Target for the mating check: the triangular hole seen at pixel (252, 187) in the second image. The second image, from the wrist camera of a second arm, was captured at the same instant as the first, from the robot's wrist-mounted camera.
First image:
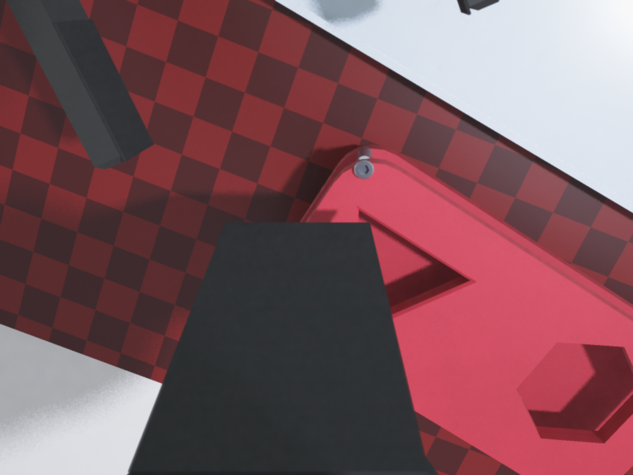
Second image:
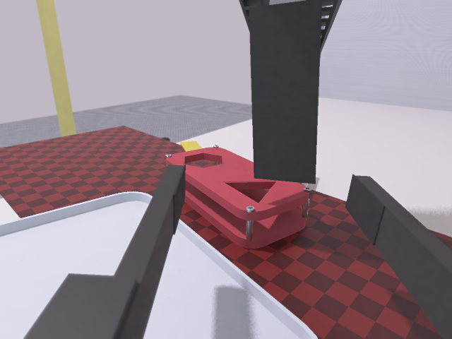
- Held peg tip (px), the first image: (297, 260)
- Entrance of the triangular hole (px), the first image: (393, 276)
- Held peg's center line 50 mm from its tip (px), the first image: (292, 342)
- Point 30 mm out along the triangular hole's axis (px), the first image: (395, 315)
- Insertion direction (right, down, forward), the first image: [0.08, -0.32, 0.94]
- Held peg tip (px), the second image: (287, 175)
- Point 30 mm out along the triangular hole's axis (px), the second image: (254, 152)
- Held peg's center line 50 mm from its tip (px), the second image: (288, 104)
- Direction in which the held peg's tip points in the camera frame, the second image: [0.06, 0.95, 0.32]
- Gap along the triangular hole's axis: 21 mm
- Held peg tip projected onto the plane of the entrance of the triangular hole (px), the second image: (285, 201)
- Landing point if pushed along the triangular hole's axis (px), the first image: (304, 238)

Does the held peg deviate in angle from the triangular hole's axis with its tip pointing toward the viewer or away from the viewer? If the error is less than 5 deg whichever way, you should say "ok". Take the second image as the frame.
ok

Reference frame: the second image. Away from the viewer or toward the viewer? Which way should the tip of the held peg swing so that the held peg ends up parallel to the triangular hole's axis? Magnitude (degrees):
Away, 3 deg

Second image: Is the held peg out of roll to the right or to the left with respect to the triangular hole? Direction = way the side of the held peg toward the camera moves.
Right

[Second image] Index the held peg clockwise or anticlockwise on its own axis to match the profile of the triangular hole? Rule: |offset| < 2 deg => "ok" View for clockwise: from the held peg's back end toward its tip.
Clockwise

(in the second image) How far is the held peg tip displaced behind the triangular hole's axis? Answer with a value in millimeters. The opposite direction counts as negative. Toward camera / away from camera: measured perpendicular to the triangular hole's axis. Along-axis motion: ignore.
-19

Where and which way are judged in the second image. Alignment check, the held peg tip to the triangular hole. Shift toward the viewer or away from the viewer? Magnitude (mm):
Away, 19 mm

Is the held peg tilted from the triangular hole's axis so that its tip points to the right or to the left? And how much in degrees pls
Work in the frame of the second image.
Right, 4 deg
